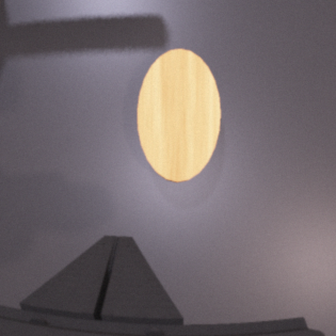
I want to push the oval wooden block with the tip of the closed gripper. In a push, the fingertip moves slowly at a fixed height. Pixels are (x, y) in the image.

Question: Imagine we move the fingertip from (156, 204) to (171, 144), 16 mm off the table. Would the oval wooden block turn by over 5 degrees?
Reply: No

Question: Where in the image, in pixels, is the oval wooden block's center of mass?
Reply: (178, 115)

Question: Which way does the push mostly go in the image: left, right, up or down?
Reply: up
